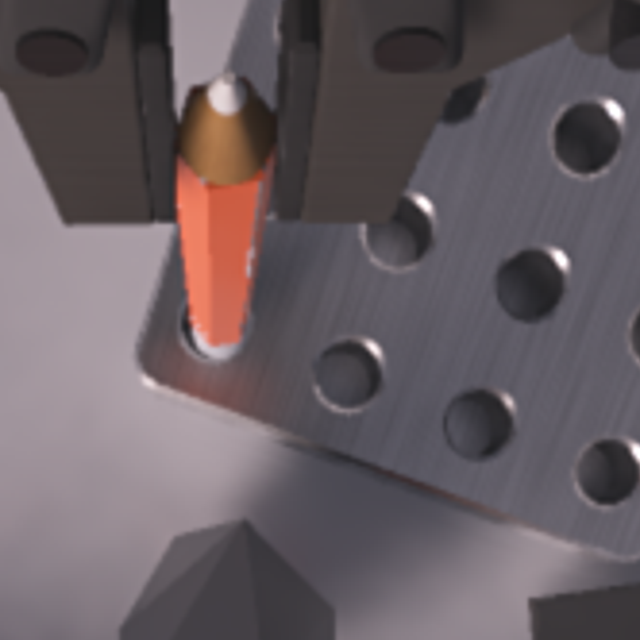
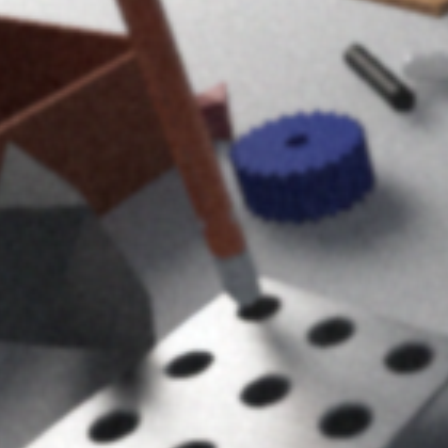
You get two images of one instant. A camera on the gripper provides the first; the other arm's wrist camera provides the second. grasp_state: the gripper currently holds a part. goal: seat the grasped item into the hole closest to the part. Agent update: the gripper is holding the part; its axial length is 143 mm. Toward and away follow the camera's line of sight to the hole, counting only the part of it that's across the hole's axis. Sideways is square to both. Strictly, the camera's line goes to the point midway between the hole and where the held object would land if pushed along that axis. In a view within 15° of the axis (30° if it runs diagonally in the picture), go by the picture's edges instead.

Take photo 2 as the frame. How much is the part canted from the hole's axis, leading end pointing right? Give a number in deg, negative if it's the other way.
0
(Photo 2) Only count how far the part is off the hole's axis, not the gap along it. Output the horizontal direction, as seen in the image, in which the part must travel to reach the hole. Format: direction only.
right
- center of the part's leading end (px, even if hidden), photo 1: [220, 330]
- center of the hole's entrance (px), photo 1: [214, 323]
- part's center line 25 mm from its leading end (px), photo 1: [220, 309]
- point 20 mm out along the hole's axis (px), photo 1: [214, 307]
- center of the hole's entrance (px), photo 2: [258, 308]
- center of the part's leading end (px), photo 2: [246, 296]
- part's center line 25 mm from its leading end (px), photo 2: [215, 211]
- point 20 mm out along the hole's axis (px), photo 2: [235, 242]
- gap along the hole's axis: 4.5 mm
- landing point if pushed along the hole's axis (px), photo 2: [251, 310]
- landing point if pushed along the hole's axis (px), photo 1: [220, 333]
